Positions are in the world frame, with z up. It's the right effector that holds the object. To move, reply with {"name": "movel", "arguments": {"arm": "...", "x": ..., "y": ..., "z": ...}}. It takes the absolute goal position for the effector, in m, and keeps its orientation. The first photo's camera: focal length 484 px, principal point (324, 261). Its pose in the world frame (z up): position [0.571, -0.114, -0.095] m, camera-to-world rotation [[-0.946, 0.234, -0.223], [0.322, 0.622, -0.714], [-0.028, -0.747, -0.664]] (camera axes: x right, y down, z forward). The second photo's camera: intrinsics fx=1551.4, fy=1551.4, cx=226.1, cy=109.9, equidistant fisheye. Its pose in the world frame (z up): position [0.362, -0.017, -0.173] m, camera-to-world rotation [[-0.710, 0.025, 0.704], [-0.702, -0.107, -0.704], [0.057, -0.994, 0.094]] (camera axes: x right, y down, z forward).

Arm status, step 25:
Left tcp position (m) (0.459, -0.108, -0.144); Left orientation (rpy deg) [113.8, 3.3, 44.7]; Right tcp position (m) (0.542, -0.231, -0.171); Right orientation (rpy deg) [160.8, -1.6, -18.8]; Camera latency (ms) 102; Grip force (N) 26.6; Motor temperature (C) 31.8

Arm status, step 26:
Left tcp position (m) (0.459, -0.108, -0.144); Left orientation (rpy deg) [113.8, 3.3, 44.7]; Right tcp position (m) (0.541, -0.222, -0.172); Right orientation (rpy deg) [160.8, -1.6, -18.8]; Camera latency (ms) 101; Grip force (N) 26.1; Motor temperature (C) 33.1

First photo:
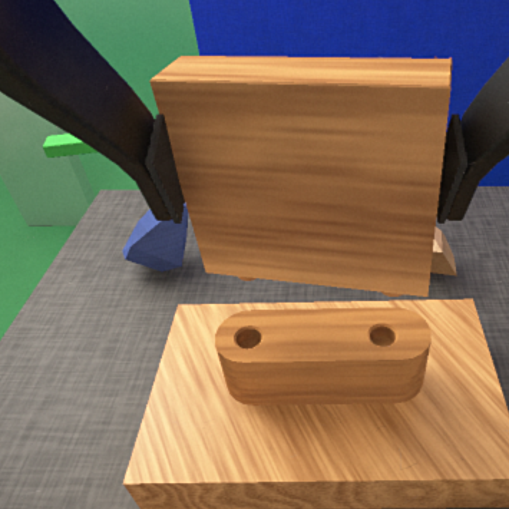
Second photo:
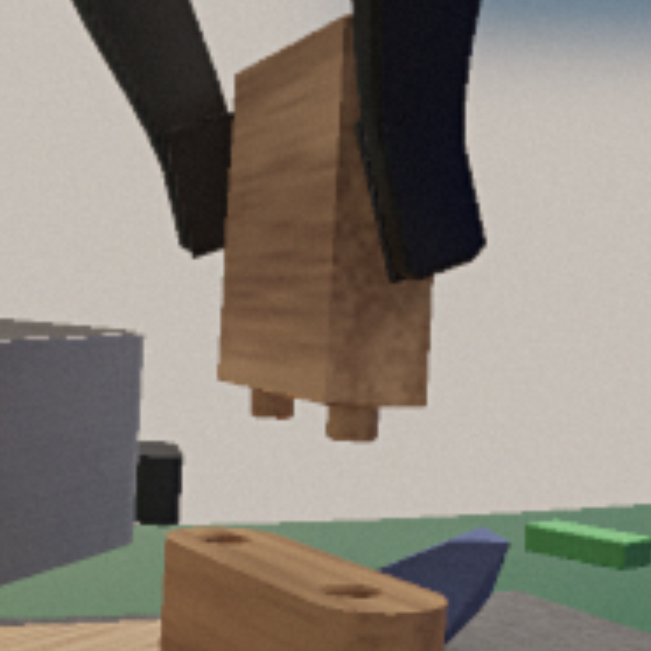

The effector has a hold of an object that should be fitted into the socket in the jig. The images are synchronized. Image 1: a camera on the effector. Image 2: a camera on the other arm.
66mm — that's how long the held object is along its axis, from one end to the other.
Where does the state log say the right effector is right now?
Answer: (0.541, -0.222, -0.172)
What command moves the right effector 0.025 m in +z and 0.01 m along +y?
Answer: {"name": "movel", "arguments": {"arm": "right", "x": 0.541, "y": -0.212, "z": -0.147}}
